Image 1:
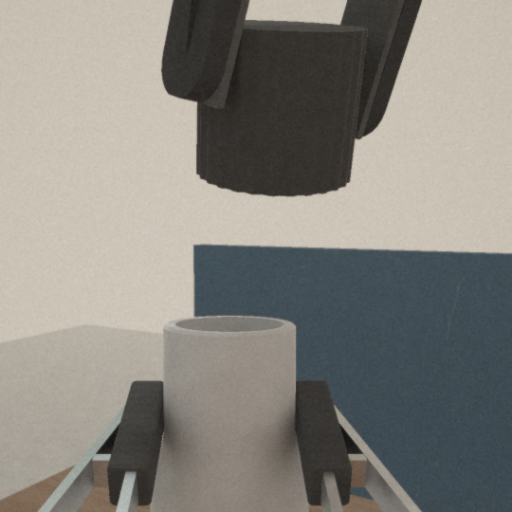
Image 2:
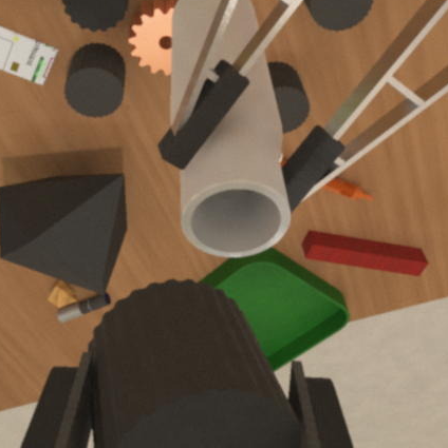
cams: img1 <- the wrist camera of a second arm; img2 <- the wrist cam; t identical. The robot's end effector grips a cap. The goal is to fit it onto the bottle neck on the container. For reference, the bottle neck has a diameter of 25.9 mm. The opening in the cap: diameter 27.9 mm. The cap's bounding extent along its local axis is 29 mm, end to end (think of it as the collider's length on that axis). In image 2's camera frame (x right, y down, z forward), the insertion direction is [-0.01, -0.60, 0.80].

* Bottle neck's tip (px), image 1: (229, 323)
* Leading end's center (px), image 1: (272, 172)
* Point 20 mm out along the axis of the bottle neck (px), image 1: (229, 221)
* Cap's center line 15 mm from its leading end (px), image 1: (277, 101)
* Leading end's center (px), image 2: (169, 350)
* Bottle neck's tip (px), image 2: (235, 222)
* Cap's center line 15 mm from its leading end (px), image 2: (186, 406)
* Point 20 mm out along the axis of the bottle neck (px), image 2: (243, 291)
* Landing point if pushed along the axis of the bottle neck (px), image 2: (170, 236)
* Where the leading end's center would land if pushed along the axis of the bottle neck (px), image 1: (272, 315)

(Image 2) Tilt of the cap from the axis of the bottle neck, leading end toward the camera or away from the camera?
Away

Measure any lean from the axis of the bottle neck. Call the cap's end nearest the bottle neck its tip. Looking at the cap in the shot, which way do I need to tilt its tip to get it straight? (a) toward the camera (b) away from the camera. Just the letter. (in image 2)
a

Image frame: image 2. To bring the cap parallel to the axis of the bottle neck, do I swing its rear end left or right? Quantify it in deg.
12° left

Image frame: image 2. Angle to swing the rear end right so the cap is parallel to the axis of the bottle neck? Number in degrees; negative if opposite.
-12

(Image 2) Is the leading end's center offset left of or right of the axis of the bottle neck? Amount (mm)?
16 mm left

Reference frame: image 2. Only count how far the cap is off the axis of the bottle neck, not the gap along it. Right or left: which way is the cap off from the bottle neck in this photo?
It's off to the left.

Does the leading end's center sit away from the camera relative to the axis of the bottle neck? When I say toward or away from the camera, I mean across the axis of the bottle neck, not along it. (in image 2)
Yes

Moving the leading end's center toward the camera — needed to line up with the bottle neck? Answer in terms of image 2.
Yes

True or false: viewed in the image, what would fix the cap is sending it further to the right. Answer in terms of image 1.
False

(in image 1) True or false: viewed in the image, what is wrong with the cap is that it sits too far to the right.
True
